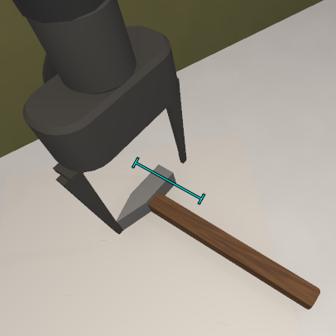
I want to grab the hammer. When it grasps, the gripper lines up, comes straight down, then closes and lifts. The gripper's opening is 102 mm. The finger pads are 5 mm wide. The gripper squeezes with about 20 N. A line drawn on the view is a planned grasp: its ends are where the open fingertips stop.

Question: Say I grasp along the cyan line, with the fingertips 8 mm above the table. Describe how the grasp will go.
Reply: It's held firmly, and lifts cleanly.
